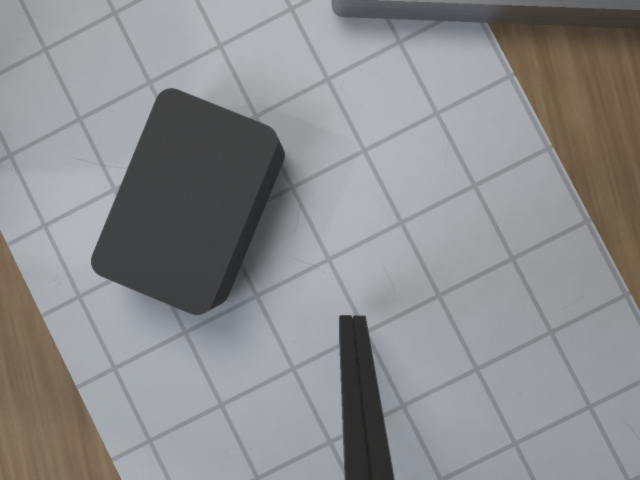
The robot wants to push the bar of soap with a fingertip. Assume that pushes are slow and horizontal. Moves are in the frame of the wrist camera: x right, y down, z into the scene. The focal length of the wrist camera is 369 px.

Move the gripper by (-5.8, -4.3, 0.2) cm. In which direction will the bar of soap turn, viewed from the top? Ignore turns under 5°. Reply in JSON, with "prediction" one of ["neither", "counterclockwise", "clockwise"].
{"prediction": "neither"}
